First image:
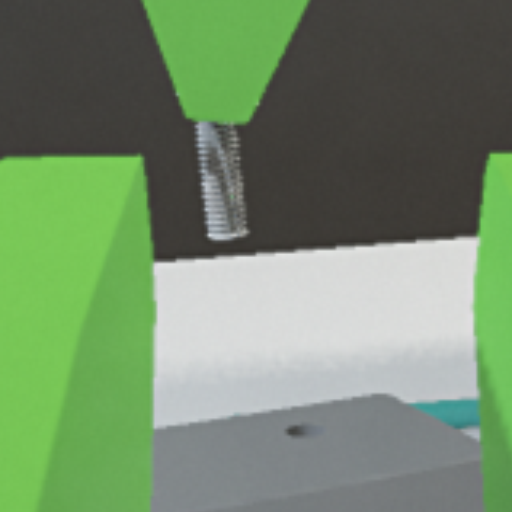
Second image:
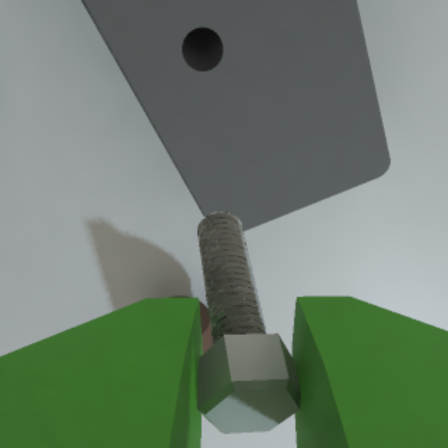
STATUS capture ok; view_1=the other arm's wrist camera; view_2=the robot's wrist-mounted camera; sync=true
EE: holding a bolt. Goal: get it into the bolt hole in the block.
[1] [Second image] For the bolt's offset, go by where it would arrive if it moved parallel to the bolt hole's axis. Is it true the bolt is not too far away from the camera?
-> No
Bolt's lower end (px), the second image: (219, 228)
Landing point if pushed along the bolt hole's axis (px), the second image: (205, 117)
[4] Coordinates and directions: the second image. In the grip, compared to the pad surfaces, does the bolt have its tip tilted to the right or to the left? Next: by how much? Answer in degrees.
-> Left, 7.7°
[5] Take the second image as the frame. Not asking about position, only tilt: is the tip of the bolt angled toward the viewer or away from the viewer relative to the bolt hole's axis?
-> Toward
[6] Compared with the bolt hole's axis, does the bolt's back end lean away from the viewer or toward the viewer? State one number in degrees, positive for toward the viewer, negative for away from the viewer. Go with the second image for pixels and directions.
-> -4.0
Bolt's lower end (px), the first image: (227, 234)
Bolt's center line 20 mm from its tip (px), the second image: (236, 317)
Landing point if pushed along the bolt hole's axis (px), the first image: (235, 433)
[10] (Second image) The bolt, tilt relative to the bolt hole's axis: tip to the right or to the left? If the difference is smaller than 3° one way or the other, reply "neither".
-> neither
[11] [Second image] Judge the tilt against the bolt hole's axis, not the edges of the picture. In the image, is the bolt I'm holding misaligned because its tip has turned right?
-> No
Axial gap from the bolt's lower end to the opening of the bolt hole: 40.6 mm
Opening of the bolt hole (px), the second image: (202, 50)
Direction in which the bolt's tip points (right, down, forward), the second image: [-0.13, -0.78, 0.61]
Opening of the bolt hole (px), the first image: (305, 430)
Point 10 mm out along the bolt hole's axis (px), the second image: (205, 70)
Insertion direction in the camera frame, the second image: [-0.09, -0.74, 0.66]
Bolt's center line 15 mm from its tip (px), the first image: (219, 158)
